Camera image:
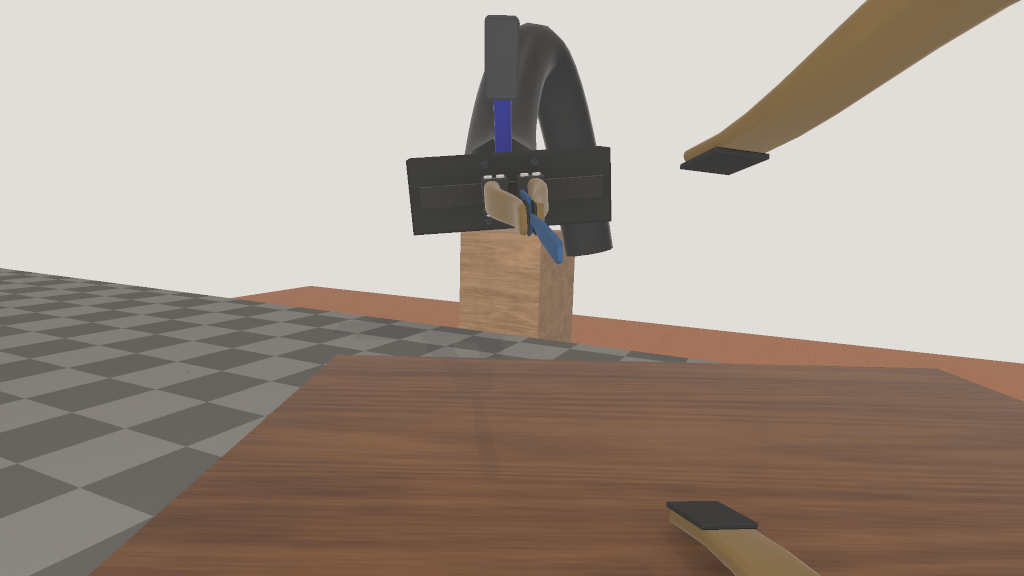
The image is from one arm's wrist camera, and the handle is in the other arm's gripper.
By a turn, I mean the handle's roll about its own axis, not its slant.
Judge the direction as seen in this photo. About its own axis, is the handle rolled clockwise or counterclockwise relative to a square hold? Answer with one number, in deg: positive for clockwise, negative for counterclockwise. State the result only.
0
